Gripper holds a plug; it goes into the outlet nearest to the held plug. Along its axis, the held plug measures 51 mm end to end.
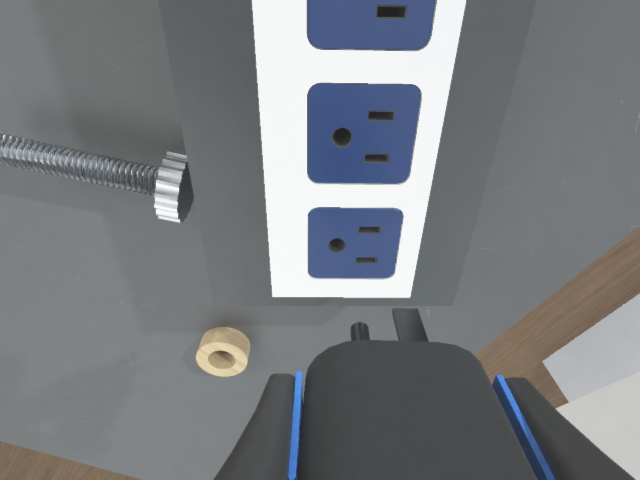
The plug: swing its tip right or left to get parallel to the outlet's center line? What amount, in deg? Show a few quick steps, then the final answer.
Tip at (381, 328)
30 mm back along its center line: (401, 436)
If it were straight, that would be at (406, 443)
The difference has a component of 3.7 px left
At about 5.32 px/mm, that's 3.7 / 5.32 = 0.7 mm
Its back end leans asin(0.7 / 30) = 1° that way, so its tip points right
=> 1° left

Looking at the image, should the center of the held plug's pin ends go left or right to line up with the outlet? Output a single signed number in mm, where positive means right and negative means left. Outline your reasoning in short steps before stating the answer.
Tip at (381, 328), outlet at (353, 245)
Gap along the axis ≈ 40.2 mm
Pushed straight in, it lands at (363, 245)
Its miss has a component of 10.3 px right
Scale that way ≈ 2.84 px/mm
Offset = 10.3 / 2.84 = 3.6 mm
=> -3.6

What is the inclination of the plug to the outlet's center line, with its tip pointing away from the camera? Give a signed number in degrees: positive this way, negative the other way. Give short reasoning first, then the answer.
If it were straight, the plug would be seen about 46° from end-on
It's seen about 41° from end-on
Its back end leans 46 - 41 = 5° closer to the camera, so its tip points farther from the camera
=> 5

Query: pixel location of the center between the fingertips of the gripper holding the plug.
(395, 392)

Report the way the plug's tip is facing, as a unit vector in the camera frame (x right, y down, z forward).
[0.03, -0.46, 0.89]

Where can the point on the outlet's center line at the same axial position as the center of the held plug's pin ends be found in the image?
(367, 328)
